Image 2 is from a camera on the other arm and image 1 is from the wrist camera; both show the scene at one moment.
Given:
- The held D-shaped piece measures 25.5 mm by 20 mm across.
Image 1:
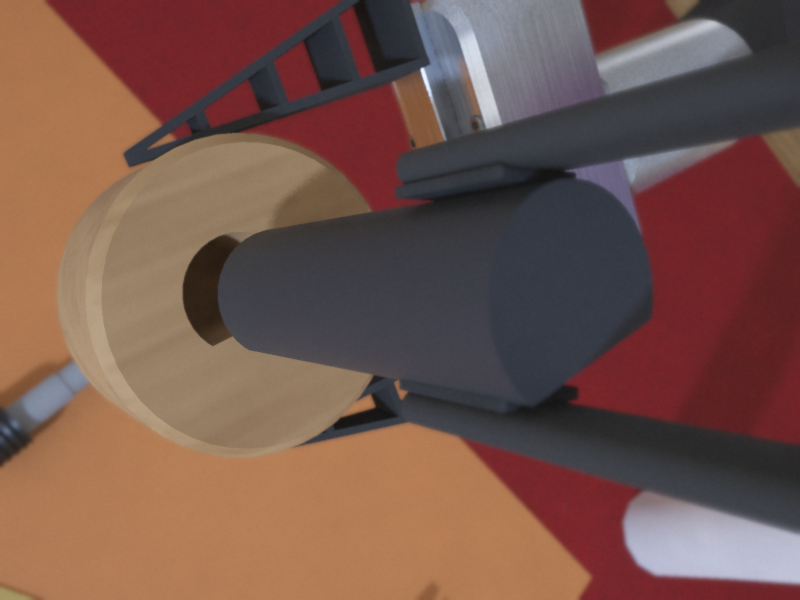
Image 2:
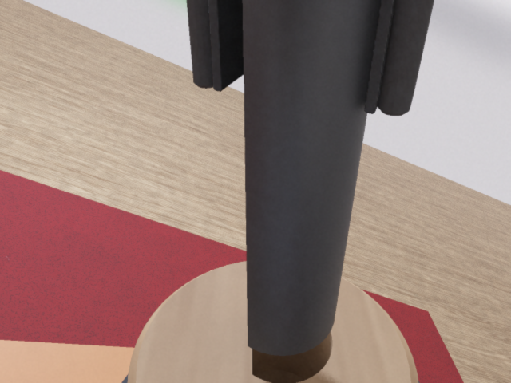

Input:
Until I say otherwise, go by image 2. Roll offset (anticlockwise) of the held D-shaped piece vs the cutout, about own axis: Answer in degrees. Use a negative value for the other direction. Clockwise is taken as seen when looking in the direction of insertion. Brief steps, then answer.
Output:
Across its tip, its midline runs from [236, 307] to [322, 307]
Matched to the cutout, that would run from [236, 307] to [322, 307]
So it's rolled about 0°
Final answer: 0
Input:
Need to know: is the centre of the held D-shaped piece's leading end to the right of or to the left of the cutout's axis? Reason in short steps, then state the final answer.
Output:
Tip at [279, 307], cutout at [281, 336]
Gap along the axis ≈ 13.5 mm
Pushed straight in, it lands at [277, 344]
Its miss has a component of 3.3 px to the left
Scale that way ≈ 3.97 px/mm
Offset = 3.3 / 3.97 = 0.8 mm
Final answer: left
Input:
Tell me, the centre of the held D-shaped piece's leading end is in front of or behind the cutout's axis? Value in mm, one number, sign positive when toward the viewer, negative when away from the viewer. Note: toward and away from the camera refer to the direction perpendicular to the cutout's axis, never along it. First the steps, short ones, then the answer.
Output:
Image 2: tip at [279, 307], cutout at [281, 336]
Image 1: tip at [280, 293], cutout at [243, 292]
Let g be the gap along the axis, d the offset away from image 2's camera, and s the offset to the right in image 2
s ≈ -0.8 mm
In image 2 it looks 6.4 mm out along the axis: 0.61 g + 0.79 d = 6.4
In image 1 it looks 7.2 mm out along the axis: 0.36 g - 0.88 d - 0.31 s = 7.2
Solving: g = 13.5 mm, d = -2.4 mm
Final answer: 2.4
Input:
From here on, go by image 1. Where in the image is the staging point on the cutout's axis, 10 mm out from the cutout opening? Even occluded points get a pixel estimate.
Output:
[262, 293]
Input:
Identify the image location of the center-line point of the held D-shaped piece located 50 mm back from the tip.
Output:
[433, 296]
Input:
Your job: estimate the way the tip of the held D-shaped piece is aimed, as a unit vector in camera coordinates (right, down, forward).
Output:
[-0.56, -0.01, 0.83]
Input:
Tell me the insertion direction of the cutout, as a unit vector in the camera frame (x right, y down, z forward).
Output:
[-0.56, -0.01, 0.83]
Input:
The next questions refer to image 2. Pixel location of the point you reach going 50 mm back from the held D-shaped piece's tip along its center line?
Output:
[289, 103]
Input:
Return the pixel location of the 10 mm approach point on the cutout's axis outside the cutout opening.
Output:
[282, 310]
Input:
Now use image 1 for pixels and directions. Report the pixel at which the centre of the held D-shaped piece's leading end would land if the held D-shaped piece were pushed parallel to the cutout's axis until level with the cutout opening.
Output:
[254, 293]
